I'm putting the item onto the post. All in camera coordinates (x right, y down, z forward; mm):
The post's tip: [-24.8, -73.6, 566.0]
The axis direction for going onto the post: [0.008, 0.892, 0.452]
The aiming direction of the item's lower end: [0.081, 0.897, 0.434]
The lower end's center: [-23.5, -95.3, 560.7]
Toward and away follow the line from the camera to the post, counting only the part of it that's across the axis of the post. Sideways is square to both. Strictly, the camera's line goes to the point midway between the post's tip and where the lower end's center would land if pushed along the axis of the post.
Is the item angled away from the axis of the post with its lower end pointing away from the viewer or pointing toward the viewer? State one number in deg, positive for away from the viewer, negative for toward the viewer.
-1.2

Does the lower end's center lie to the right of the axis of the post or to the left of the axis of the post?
right

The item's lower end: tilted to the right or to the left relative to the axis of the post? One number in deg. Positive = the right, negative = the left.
4.1

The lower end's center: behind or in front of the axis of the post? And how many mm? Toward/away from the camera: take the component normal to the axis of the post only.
behind, 4.9 mm
